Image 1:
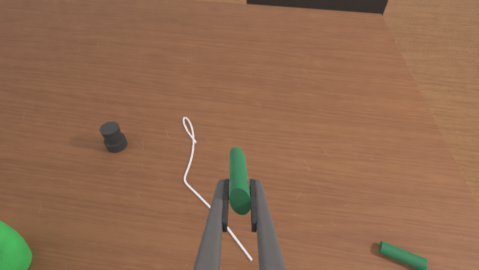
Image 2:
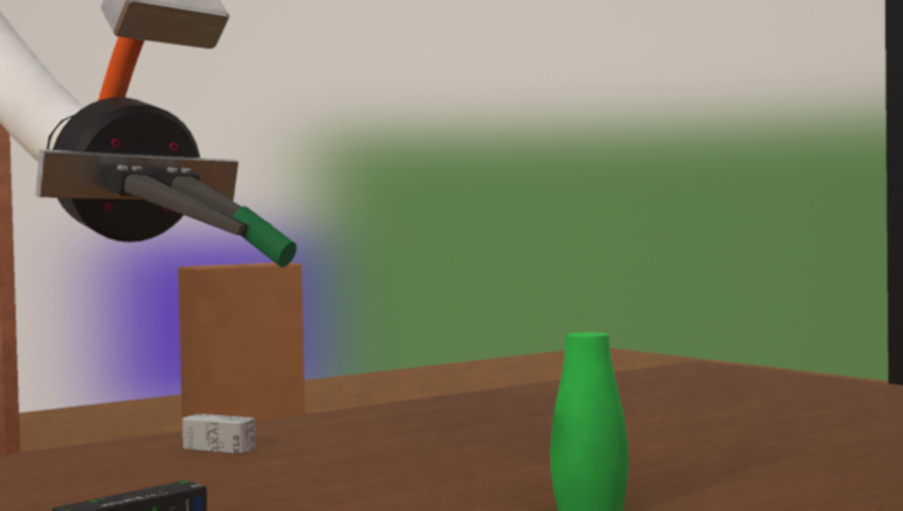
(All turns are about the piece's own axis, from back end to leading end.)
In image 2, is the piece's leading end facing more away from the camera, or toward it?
Toward
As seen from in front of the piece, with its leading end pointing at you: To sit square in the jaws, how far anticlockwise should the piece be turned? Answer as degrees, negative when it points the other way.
15.5
